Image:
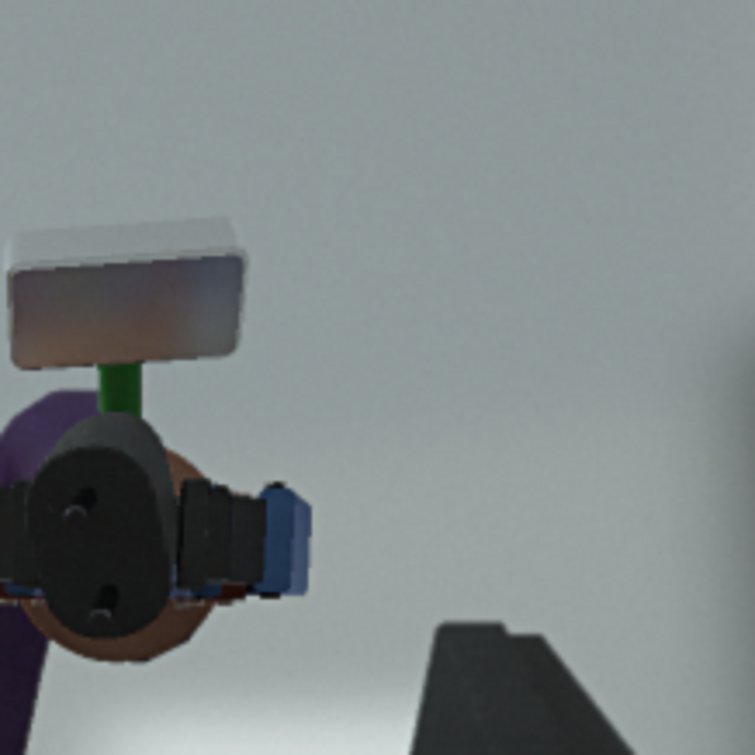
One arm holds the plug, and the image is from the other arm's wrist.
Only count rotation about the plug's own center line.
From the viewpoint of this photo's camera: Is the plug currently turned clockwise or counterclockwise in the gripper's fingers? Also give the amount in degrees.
Counterclockwise, 13.9°

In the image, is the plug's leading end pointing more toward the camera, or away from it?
Toward

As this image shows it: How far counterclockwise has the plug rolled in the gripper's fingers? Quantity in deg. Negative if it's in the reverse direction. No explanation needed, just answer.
13.9

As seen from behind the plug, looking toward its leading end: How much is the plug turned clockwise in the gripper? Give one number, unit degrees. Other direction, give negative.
13.9
